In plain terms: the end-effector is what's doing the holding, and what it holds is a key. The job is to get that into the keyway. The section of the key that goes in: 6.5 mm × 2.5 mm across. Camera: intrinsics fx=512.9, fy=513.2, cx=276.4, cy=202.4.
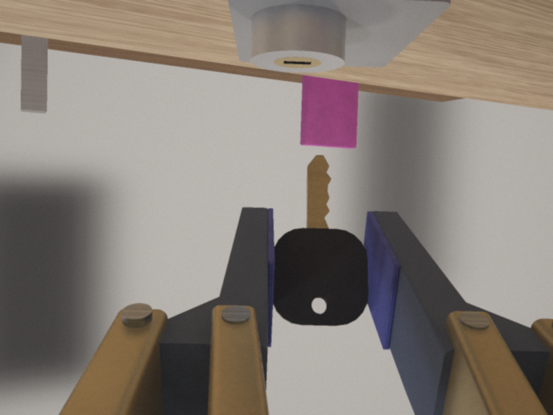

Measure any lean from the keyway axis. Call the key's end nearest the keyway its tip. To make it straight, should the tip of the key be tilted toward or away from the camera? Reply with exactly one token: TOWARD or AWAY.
TOWARD
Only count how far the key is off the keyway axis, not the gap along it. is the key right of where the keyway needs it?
yes
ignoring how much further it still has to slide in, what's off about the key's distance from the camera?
it's too far
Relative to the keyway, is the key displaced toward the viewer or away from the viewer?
Away from the viewer
